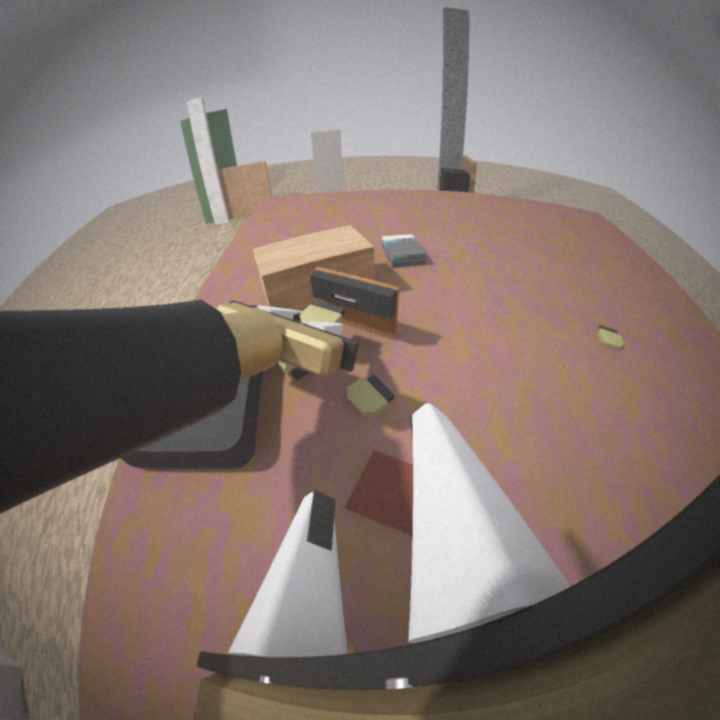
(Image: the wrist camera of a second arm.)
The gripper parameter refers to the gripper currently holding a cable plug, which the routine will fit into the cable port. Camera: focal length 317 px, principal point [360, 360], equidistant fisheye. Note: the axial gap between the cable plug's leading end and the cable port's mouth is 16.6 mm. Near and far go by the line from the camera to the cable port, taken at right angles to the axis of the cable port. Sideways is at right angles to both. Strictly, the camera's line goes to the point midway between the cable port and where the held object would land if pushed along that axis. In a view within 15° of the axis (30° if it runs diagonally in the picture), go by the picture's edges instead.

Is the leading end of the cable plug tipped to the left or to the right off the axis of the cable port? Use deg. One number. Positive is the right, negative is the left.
0
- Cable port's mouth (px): [344, 299]
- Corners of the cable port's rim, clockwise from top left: [331, 293], [357, 300], [358, 305], [331, 298]
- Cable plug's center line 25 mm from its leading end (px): [317, 321]
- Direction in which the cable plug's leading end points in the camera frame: [0.47, -0.66, 0.58]
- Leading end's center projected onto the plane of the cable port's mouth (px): [340, 297]
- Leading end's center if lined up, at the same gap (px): [335, 308]
